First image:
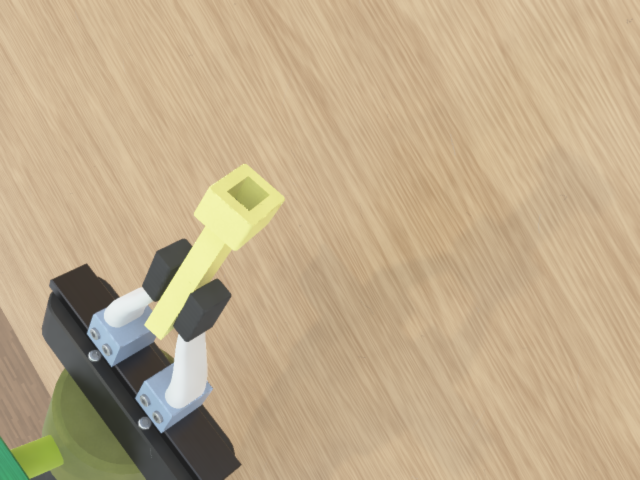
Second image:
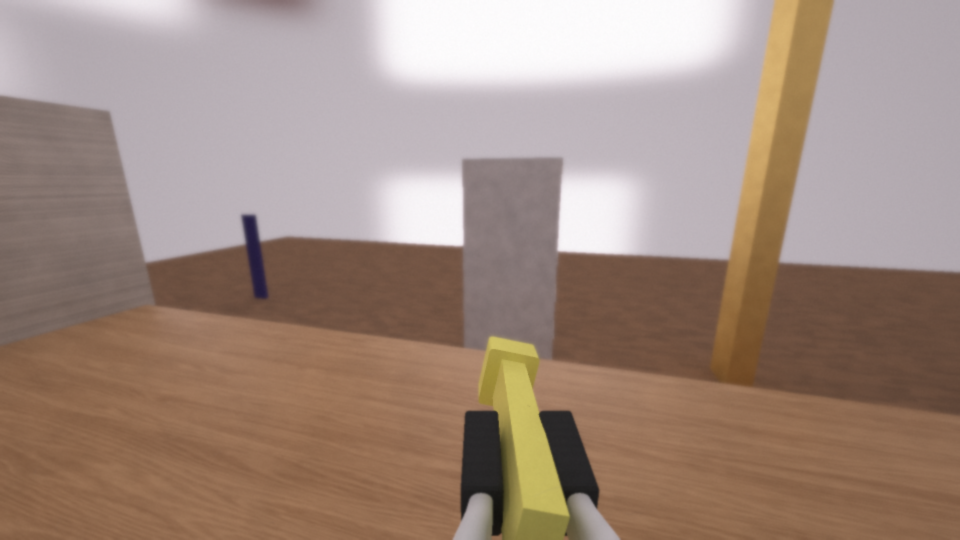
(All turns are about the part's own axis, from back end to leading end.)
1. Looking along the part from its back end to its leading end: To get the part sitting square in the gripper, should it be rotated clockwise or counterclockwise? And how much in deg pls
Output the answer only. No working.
Counterclockwise, 12°
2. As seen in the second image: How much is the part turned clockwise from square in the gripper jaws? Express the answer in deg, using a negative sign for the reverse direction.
+12
